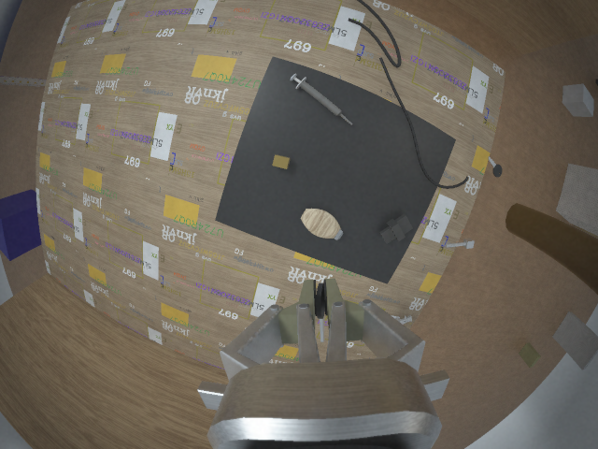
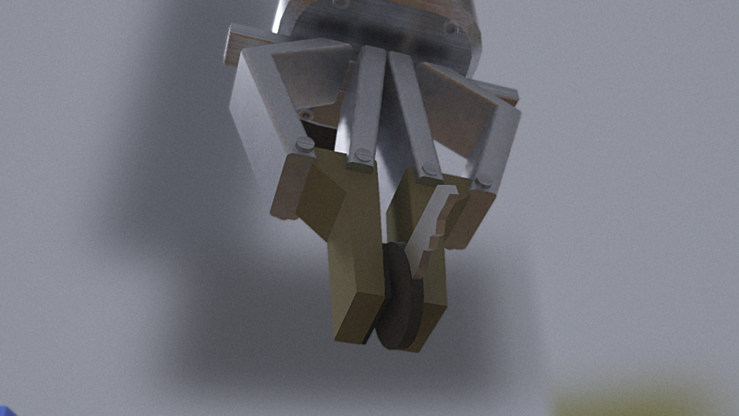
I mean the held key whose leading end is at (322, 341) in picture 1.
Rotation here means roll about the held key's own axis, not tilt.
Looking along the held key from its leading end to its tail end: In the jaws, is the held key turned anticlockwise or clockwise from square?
anticlockwise
